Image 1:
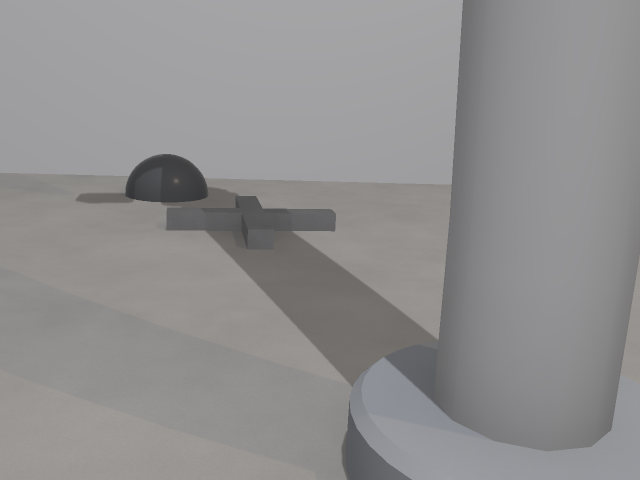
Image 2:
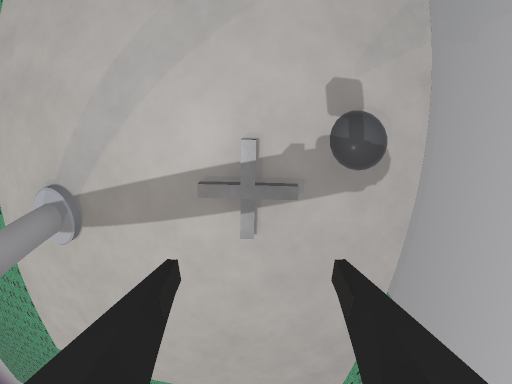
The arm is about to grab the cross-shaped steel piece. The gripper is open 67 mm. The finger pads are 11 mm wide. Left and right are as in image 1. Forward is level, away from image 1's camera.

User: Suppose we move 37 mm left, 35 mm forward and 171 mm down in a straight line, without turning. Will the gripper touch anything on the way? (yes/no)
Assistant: no
